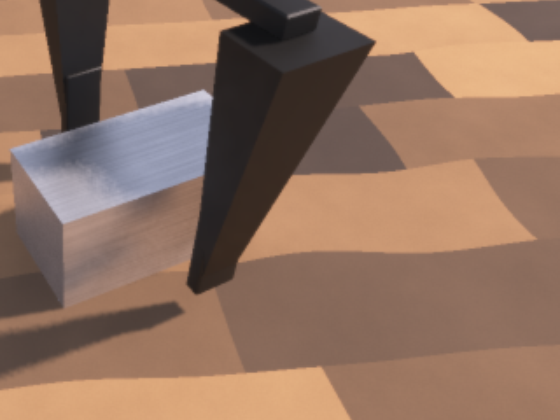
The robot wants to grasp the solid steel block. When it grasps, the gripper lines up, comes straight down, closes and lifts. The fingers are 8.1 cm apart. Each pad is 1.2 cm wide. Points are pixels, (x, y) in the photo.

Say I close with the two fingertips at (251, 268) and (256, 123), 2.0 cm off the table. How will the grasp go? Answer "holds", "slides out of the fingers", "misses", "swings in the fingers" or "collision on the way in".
slides out of the fingers
